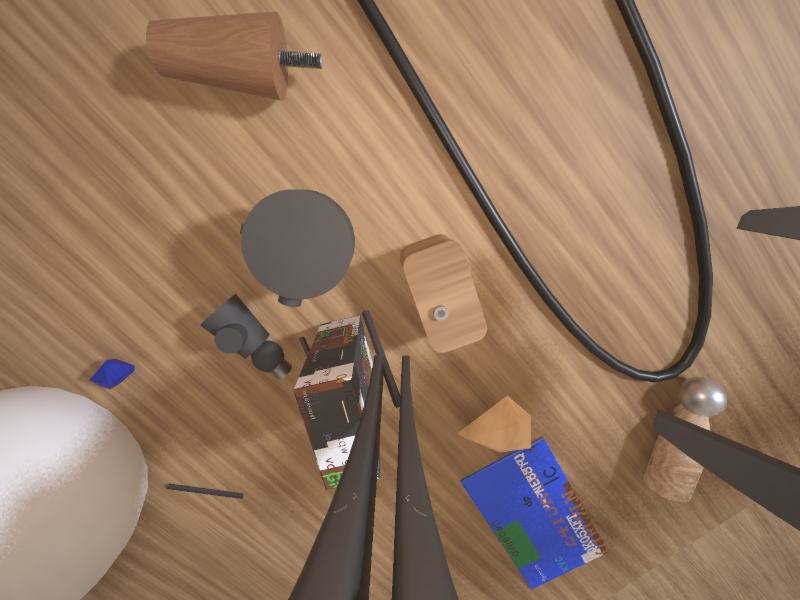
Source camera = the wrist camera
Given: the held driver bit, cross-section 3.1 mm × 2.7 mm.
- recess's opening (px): [441, 313]
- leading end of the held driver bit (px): [365, 312]
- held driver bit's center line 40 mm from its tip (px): [396, 398]
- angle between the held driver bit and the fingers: 20°
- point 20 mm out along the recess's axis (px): [449, 328]
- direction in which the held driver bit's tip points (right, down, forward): [-0.30, -0.67, 0.68]
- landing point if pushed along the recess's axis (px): [366, 298]
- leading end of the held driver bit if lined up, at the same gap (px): [449, 328]
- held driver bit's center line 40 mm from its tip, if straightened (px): [361, 353]
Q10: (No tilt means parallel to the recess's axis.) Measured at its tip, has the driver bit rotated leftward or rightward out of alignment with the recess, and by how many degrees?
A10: Leftward, 9°
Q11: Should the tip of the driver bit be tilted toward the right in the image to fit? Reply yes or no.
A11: yes
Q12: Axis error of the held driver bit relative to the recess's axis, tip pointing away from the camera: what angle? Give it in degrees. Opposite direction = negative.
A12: -31
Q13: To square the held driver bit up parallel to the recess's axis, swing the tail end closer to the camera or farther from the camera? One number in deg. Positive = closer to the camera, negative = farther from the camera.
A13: 31
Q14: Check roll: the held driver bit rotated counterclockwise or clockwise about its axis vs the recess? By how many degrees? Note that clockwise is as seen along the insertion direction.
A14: Hard to tell from this view: somewhere between 37° clockwise and 1° clockwise. I'd look again from closer, or from another side.
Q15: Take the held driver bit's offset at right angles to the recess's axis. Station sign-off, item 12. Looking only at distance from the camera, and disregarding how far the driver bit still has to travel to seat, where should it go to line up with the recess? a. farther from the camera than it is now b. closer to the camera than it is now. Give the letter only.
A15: a
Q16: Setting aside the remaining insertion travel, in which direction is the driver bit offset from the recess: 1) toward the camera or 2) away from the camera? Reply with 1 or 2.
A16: 1
